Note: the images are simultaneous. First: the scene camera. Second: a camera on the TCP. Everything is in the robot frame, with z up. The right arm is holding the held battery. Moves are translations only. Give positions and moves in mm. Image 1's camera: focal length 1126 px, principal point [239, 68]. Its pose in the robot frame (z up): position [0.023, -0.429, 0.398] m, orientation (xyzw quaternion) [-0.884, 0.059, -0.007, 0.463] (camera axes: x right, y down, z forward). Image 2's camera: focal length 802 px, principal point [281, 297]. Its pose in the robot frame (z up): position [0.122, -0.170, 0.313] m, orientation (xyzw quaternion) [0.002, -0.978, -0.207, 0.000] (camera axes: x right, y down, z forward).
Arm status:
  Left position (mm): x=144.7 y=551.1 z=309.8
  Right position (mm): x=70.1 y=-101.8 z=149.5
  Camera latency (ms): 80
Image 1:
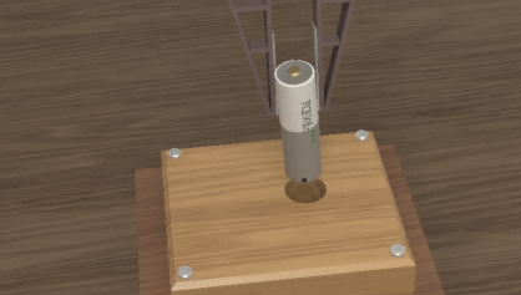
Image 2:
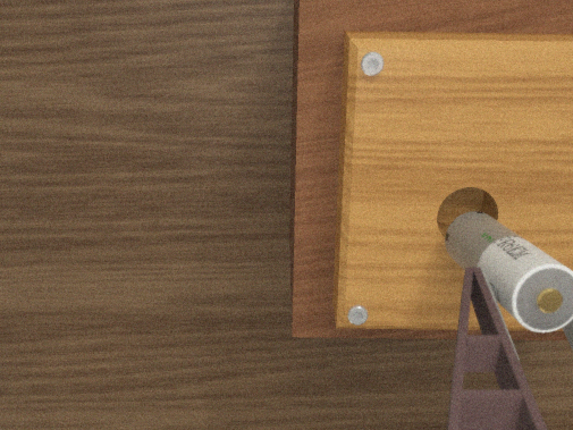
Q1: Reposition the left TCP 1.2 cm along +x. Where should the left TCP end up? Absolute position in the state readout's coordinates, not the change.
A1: x=156.7 y=551.1 z=309.8
